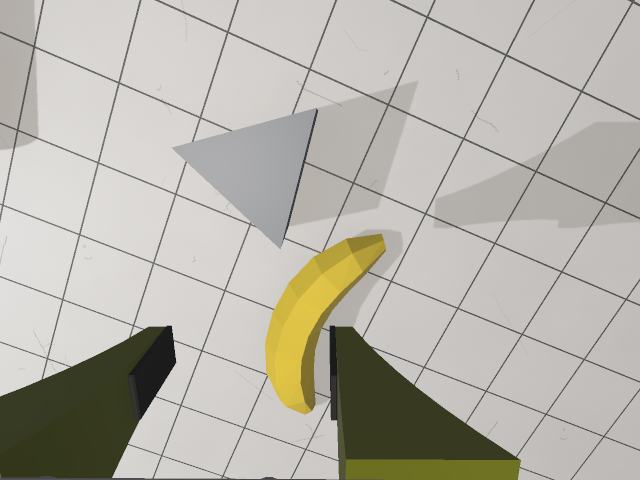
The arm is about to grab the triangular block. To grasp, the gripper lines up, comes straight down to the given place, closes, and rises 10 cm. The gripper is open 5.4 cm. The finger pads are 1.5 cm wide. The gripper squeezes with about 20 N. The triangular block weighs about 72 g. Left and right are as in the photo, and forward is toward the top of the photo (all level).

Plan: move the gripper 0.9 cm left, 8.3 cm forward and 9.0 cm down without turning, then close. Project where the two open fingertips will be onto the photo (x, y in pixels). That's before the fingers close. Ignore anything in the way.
(203, 104) and (310, 103)

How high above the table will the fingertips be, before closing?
0.8 cm

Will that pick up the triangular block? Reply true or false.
false

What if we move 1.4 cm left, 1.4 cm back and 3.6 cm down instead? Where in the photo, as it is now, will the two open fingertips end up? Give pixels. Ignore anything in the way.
(176, 328) and (297, 328)

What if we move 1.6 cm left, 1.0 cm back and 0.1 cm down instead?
(134, 366) and (284, 366)

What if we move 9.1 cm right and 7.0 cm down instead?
(399, 273) and (505, 273)

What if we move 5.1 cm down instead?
(213, 286) and (328, 286)

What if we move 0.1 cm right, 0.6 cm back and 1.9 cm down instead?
(195, 331) and (330, 331)

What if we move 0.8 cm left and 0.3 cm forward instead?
(149, 336) and (305, 336)

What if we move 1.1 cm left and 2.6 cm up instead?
(101, 392) and (290, 393)

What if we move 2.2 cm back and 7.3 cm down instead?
(227, 308) and (327, 308)
